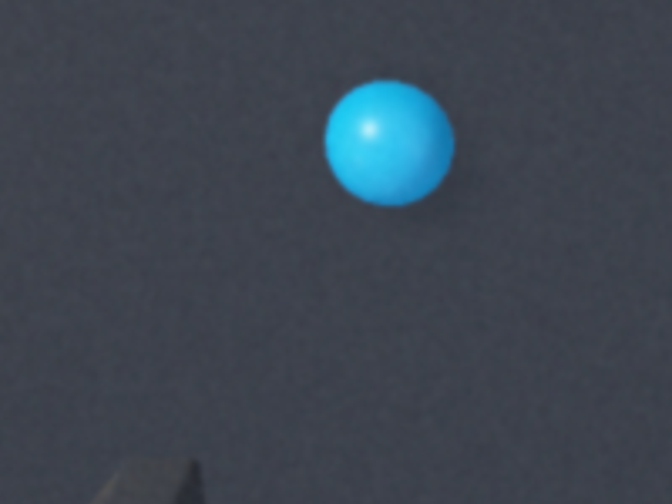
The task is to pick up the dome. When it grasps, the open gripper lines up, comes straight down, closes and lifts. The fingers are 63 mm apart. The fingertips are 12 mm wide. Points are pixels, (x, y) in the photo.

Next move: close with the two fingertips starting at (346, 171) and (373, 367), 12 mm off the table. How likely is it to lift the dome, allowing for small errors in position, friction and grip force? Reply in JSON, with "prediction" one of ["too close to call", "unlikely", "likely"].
{"prediction": "unlikely"}
